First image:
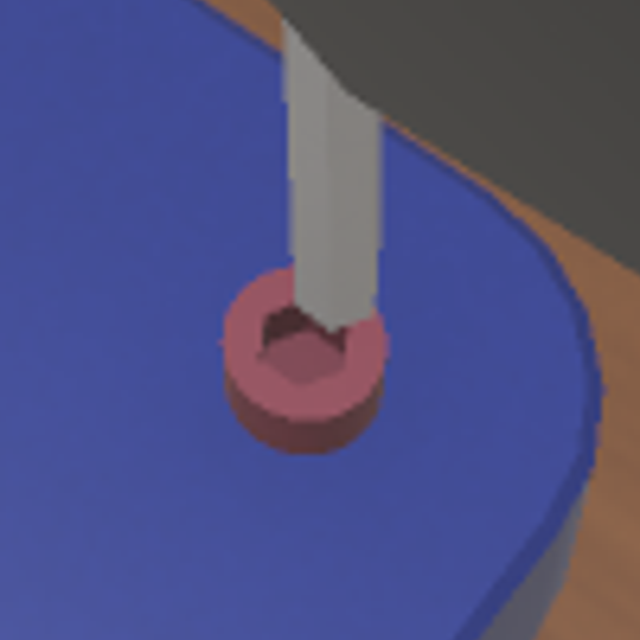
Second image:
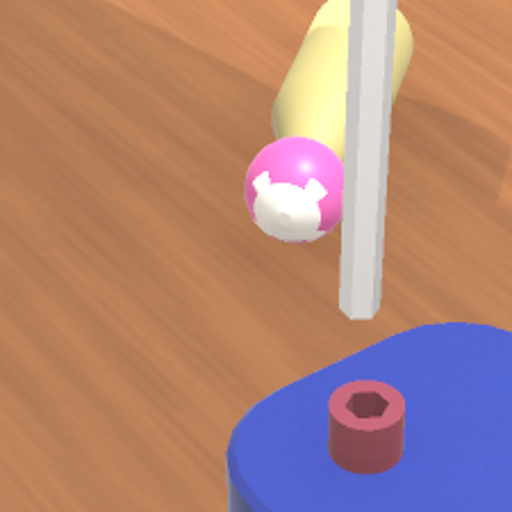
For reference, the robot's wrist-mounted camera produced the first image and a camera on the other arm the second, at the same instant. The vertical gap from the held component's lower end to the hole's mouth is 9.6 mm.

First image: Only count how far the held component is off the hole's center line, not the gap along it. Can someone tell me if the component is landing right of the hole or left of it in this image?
It's landing right of it.
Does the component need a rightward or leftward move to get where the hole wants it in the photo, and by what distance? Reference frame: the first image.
Leftward, 1.2 mm
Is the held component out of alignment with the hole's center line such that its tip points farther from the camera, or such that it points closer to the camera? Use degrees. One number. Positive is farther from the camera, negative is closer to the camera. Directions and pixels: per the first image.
-0.6
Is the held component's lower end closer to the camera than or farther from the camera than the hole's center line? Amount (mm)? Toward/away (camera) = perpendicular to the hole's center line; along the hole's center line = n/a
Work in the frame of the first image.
0.9 mm closer
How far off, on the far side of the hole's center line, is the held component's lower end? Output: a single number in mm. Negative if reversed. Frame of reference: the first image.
-0.9
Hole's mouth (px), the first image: x=304, y=342
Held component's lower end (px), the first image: x=336, y=291
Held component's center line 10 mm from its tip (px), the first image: x=335, y=202
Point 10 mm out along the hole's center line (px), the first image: x=305, y=264
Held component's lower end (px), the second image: x=359, y=309
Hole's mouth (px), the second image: x=367, y=404
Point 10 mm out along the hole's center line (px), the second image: x=370, y=314
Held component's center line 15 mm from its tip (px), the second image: x=366, y=161
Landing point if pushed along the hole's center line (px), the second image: x=357, y=395
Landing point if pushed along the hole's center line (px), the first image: x=333, y=364
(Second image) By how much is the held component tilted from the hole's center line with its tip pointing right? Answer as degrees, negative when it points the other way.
-0.8
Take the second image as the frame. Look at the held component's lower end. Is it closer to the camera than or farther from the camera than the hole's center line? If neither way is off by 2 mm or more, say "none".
none
